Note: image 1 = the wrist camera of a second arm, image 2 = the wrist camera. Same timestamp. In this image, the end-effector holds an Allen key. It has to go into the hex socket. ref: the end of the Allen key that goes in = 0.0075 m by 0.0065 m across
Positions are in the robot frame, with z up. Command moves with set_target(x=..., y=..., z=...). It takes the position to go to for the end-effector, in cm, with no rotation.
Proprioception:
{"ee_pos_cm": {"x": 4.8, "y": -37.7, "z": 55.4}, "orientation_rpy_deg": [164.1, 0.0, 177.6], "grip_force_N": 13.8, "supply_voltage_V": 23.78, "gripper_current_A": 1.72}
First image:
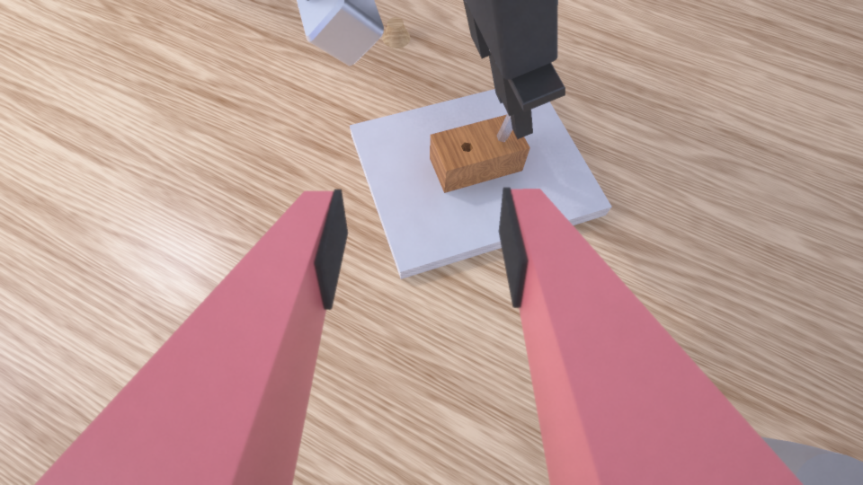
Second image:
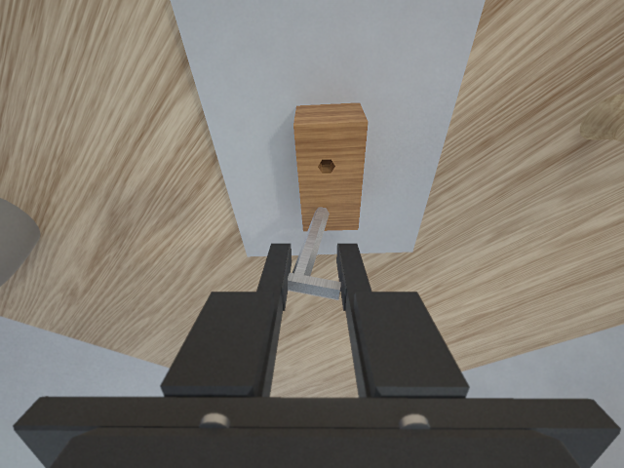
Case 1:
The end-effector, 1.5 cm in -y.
set_target(x=4.8, y=-39.2, z=55.4)
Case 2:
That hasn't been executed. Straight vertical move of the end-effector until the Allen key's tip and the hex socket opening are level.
set_target(x=4.8, y=-37.7, z=55.0)
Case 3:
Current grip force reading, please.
13.8 N
